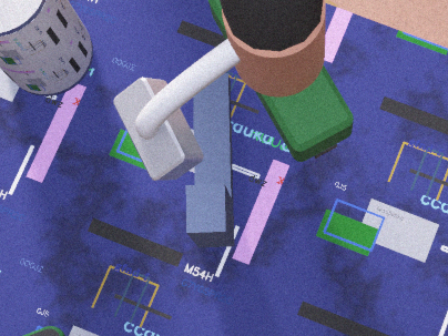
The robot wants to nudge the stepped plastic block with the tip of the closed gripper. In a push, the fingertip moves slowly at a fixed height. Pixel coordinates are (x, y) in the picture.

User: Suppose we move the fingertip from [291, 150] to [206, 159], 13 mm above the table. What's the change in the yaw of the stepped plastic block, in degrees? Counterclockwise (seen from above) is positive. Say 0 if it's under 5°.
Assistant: 23
